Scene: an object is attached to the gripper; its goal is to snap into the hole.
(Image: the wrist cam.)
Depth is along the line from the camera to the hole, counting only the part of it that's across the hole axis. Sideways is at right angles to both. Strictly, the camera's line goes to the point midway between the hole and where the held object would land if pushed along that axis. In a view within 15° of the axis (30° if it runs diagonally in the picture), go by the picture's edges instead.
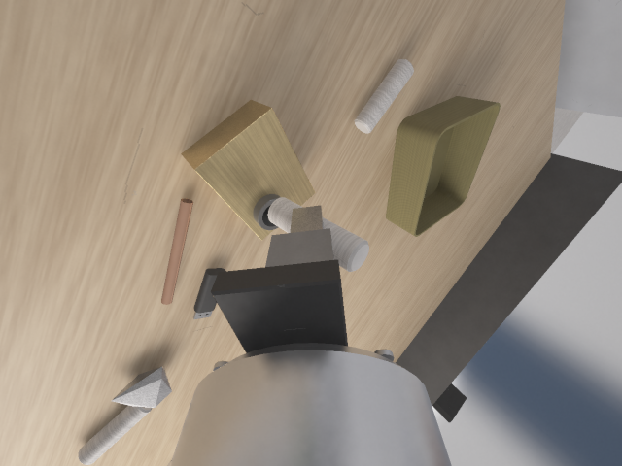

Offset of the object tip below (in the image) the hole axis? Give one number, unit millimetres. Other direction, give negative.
-3.8

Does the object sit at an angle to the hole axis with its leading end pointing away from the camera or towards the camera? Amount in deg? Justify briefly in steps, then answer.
Leading end at x=277, y=209
50 mm back along its center line: x=344, y=248
If it were straight, that would be at x=331, y=257
The difference has a component of 5.2 px away from the camera
At about 1.12 px/mm, that's 5.2 / 1.12 = 4.6 mm
Its tail end leans asin(4.6 / 50) = 5° that way, so its leading end points towards the camera
Final answer: Towards, 5°

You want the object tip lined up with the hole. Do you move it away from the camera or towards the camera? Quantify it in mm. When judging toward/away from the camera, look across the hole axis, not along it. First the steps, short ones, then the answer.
Leading end at x=277, y=209, hole at x=274, y=215
Gap along the axis ≈ 13.8 mm
Pushed straight in, it lands at x=266, y=200
Its miss has a component of 15.8 px towards the camera
Scale that way ≈ 1.2 px/mm
Offset = 15.8 / 1.2 = 13.2 mm
Final answer: Away, 13.2 mm

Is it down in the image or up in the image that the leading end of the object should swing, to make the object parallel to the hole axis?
Up
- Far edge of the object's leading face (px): x=283, y=215
